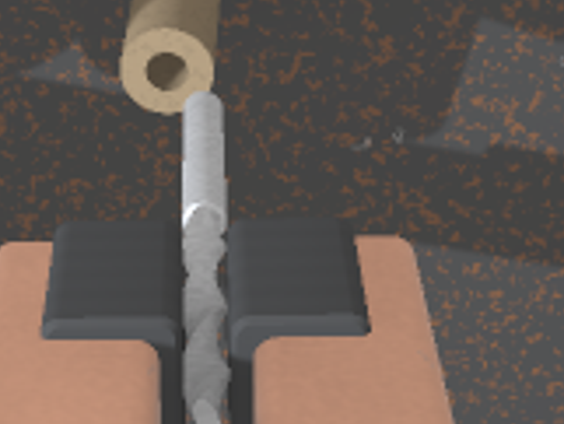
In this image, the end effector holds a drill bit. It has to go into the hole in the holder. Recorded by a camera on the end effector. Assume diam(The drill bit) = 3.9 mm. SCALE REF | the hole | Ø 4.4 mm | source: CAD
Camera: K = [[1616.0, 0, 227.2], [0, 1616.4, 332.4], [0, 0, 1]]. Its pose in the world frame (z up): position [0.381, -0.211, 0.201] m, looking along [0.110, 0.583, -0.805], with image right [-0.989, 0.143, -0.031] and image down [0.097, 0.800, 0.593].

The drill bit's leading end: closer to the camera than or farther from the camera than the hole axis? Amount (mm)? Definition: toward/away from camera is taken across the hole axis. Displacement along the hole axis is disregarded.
farther, 0.1 mm

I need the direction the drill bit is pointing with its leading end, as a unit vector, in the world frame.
[0.06, 0.06, -1.00]

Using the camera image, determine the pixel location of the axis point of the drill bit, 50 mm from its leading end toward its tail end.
[207, 394]

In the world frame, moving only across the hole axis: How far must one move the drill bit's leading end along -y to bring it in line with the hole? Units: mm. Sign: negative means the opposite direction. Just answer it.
1.1

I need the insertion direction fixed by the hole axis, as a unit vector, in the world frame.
[0.00, 0.00, -1.00]

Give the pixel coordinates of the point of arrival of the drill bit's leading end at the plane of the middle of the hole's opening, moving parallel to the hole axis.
[205, 77]

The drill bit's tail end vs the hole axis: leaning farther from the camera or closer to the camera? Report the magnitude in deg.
closer, 4°

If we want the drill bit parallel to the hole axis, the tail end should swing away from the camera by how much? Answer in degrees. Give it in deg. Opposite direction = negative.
4

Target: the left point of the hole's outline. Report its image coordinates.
[145, 69]

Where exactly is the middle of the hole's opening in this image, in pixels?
[166, 71]

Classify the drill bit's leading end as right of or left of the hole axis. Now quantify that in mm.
right, 4.0 mm

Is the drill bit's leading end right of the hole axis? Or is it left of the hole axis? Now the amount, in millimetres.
right, 4.0 mm

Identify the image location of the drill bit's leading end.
[202, 107]

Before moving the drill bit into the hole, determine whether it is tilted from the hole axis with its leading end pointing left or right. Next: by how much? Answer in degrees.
left, 2°

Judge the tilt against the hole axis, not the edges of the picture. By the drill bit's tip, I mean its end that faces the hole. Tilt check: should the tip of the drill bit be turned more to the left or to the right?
right

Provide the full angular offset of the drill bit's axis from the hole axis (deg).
5°
